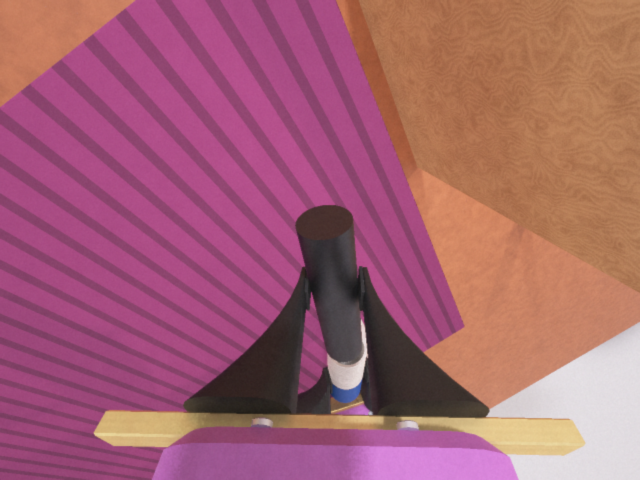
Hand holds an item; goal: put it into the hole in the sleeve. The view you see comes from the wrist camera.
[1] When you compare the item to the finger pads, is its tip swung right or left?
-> Right

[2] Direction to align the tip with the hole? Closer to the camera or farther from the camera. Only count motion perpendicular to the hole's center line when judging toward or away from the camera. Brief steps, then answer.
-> Tip at (343, 343), hole at (346, 347)
Gap along the axis ≈ 22.5 mm
Pushed straight in, it lands at (342, 363)
Its miss has a component of 15.8 px closer to the camera
Scale that way ≈ 1.62 px/mm
Offset = 15.8 / 1.62 = 9.8 mm
Answer: Farther

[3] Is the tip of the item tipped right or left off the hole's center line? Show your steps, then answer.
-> Tip at (343, 343)
50 mm back along its center line: (333, 281)
If it were straight, that would be at (346, 282)
The difference has a component of 13.1 px left
At about 2.44 px/mm, that's 13.1 / 2.44 = 5.4 mm
Its rear end leans asin(5.4 / 50) = 6° that way, so its tip points right
Answer: Right
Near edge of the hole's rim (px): (346, 365)
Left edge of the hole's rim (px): (329, 346)
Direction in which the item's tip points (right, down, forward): [0.12, 0.75, 0.65]
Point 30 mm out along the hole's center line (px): (348, 320)
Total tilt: 6°
